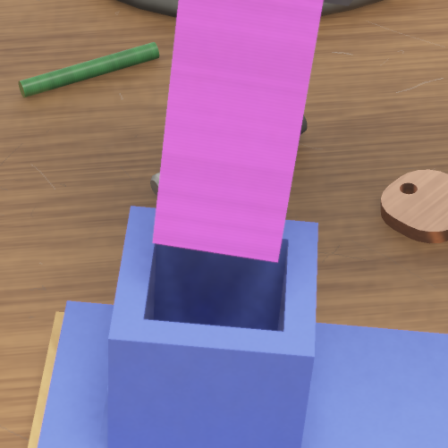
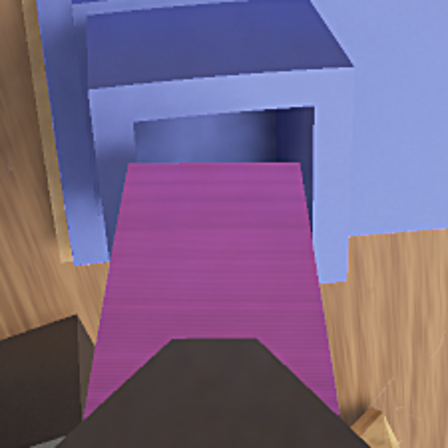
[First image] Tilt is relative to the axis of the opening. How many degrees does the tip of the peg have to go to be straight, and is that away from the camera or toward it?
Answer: 7°, away from the camera
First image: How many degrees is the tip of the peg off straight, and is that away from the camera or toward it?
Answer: 7°, toward the camera
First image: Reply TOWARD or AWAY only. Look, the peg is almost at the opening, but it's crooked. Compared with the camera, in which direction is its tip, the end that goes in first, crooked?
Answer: TOWARD
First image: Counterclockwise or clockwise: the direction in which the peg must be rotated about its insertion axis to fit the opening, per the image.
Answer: counterclockwise
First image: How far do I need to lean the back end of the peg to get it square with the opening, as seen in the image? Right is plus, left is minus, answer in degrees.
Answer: -3°
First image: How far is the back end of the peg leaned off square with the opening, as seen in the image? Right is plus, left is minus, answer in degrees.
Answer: 3°
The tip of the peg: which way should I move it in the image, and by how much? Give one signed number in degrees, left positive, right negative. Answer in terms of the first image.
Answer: -3°
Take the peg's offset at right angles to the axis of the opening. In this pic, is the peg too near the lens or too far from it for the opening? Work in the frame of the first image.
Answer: Too far
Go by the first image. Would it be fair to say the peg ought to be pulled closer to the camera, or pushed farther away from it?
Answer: pulled
